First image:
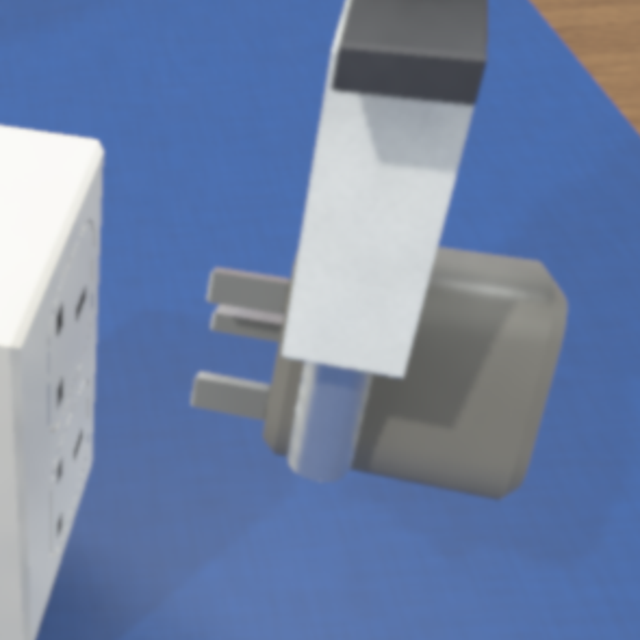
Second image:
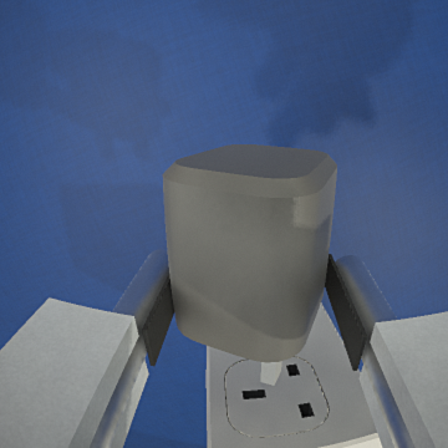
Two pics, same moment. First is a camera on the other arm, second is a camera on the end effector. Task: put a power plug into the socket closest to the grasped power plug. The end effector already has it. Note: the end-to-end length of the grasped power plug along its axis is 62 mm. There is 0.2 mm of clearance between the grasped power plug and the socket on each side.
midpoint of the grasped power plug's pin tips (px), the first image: (208, 325)
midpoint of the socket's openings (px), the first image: (71, 327)
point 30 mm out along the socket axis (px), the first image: (214, 354)
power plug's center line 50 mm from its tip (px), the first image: (466, 370)
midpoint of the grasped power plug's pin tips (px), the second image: (254, 346)
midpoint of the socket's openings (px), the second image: (274, 392)
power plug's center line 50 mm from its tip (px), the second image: (257, 203)
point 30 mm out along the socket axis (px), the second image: (274, 336)
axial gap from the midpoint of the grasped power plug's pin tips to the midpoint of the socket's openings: 27.6 mm
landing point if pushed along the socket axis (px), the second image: (256, 396)
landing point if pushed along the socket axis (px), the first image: (80, 301)
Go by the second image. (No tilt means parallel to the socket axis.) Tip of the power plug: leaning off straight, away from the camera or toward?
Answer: Away
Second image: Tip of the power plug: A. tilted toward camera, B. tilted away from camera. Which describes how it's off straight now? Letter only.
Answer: B
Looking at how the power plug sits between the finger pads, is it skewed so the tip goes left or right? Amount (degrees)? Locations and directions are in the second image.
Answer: 0°
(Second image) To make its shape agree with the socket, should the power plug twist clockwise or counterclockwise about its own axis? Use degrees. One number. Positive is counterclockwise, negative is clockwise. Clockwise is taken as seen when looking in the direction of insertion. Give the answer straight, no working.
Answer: 28
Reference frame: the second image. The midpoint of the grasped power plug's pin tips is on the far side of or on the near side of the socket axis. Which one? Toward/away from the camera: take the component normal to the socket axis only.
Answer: near side
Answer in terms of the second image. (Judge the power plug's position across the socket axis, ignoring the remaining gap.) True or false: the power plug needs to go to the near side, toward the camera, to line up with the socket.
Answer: False
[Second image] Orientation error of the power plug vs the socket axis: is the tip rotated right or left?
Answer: left
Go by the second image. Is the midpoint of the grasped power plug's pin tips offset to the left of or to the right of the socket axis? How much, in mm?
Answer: left, 6.6 mm
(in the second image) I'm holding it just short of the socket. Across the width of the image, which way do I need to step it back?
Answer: To the right.
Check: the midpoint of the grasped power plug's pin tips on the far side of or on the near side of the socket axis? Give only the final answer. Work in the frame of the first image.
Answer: far side
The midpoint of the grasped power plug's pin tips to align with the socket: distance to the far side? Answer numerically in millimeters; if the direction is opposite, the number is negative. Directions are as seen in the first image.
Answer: -4.0
